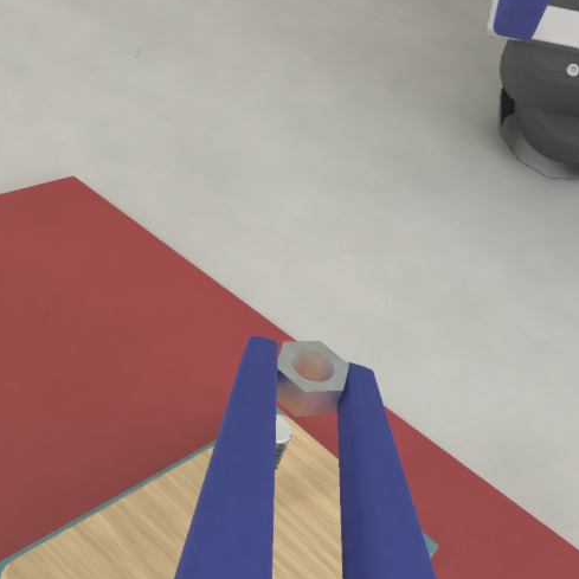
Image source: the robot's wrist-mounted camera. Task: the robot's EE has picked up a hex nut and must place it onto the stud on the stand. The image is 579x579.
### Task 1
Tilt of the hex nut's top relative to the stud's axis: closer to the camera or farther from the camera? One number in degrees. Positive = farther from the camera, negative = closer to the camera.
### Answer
-3.5
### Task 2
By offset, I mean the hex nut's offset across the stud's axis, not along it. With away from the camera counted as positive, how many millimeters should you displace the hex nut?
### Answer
1 mm
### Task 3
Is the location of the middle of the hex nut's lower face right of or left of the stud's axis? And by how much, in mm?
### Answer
Right, 2 mm
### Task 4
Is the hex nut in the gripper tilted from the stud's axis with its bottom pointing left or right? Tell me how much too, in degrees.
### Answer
Right, 1.4°
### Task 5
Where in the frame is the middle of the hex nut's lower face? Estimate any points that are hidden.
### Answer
[302, 391]
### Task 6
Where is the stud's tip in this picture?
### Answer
[273, 427]
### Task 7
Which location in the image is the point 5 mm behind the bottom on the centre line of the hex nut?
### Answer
[310, 372]
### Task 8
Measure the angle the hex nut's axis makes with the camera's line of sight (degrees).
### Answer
47.7°
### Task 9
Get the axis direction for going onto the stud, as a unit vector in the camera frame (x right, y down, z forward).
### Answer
[-0.35, 0.74, 0.57]
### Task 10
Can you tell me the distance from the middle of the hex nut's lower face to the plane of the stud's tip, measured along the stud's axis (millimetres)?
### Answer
12 mm
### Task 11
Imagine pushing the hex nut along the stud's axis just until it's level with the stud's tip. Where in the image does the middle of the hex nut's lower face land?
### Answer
[283, 435]
